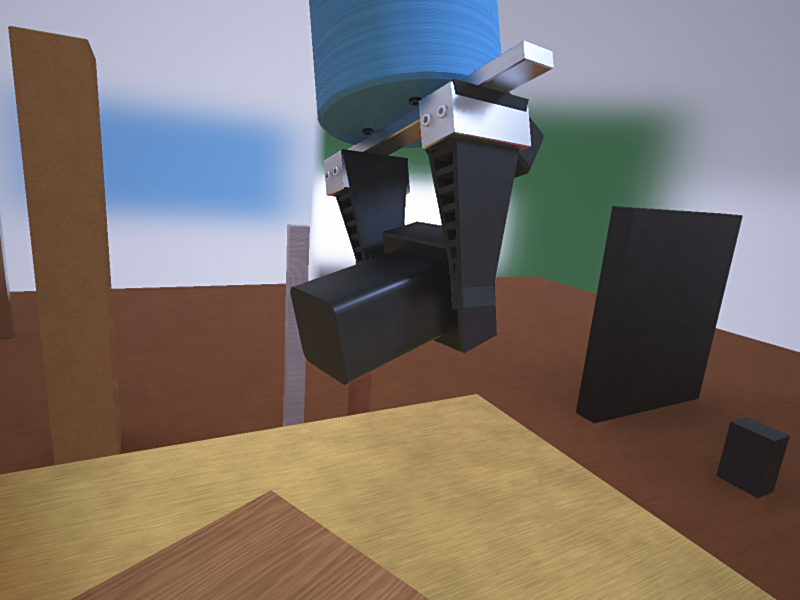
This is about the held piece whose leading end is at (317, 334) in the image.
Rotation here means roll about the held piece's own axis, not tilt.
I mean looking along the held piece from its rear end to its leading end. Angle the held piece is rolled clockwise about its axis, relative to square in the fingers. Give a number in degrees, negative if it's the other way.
-17
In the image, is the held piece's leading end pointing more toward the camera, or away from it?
toward
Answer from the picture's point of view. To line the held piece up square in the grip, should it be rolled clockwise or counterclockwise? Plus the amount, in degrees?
counterclockwise, 17°
